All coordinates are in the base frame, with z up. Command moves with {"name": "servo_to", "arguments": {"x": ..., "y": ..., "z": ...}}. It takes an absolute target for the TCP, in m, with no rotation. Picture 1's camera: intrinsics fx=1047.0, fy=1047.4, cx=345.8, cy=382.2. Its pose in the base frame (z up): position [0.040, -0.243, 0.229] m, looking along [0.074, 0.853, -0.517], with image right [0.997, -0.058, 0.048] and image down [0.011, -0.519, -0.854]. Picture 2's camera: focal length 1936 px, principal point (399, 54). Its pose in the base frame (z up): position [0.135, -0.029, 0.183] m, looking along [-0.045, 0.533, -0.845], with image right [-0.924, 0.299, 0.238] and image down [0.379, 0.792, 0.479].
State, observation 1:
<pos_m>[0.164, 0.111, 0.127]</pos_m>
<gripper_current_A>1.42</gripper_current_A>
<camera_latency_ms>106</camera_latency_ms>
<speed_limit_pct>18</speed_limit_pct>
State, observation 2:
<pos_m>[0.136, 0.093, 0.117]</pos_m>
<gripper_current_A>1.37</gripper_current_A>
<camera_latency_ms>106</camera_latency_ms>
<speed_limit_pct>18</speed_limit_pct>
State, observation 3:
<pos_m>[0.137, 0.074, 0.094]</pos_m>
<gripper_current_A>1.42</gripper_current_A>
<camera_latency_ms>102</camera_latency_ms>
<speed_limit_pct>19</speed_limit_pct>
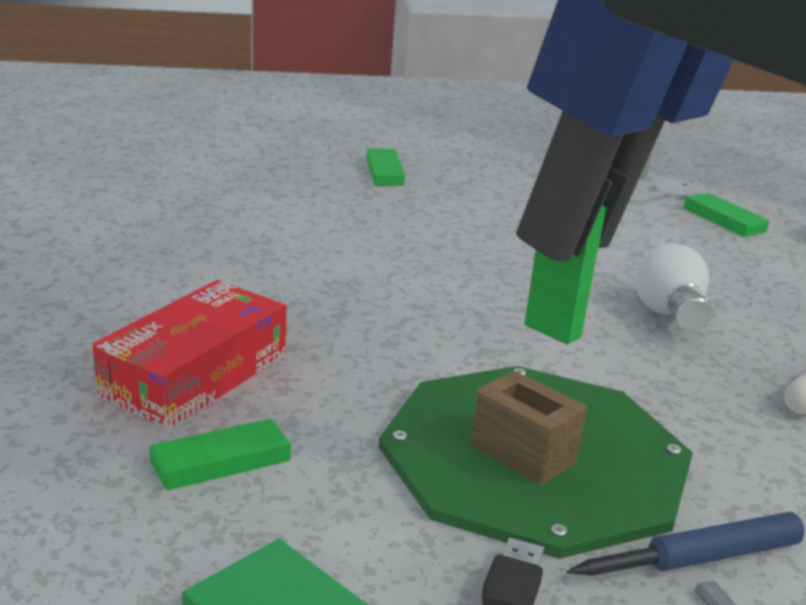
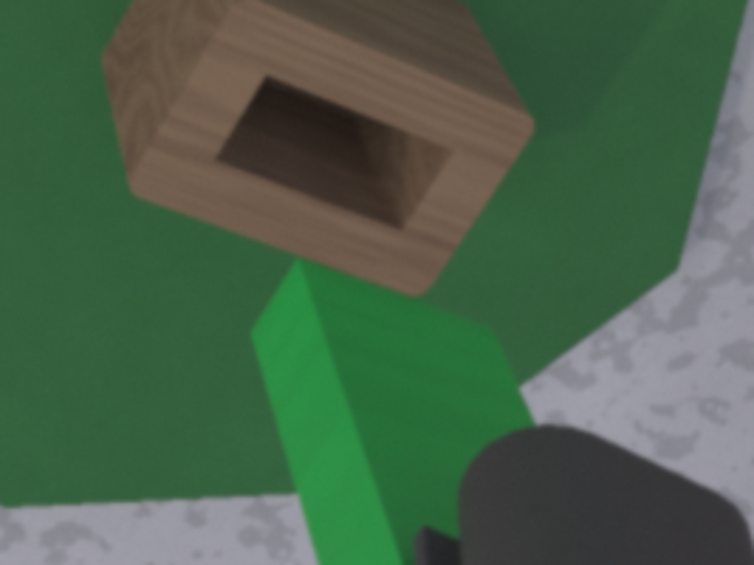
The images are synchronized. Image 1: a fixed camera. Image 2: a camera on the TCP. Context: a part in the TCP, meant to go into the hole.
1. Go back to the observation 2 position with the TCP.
{"name": "servo_to", "arguments": {"x": 0.136, "y": 0.093, "z": 0.117}}
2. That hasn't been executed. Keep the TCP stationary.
{"name": "servo_to", "arguments": {"x": 0.137, "y": 0.074, "z": 0.094}}
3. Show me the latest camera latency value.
102 ms
